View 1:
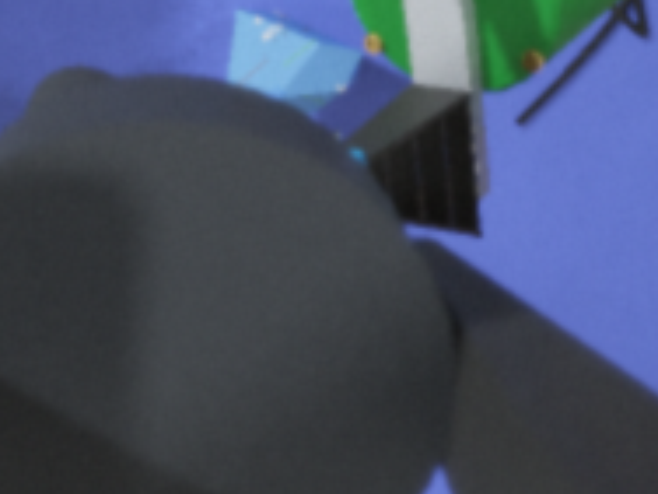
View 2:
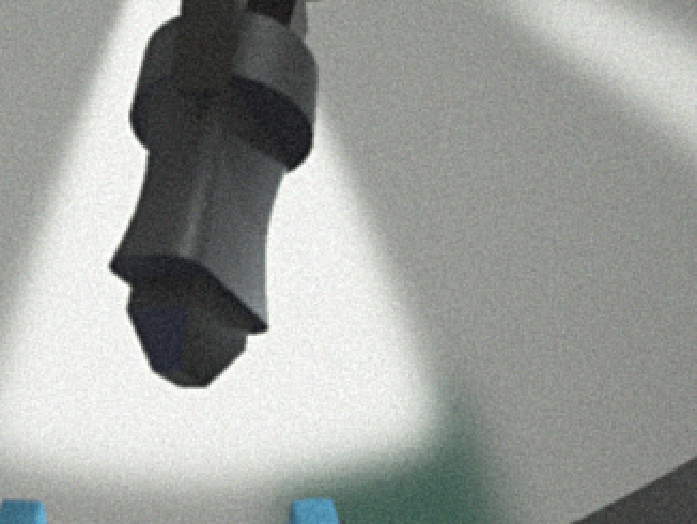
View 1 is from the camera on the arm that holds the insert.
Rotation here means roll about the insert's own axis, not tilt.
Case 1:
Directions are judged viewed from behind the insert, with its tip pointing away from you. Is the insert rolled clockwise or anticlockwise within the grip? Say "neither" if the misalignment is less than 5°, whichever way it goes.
clockwise
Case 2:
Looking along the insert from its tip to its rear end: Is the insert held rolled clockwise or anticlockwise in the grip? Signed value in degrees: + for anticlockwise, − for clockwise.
18
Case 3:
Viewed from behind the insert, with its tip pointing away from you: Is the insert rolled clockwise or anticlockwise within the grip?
clockwise
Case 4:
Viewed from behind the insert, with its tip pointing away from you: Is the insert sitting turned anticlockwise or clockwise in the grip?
clockwise
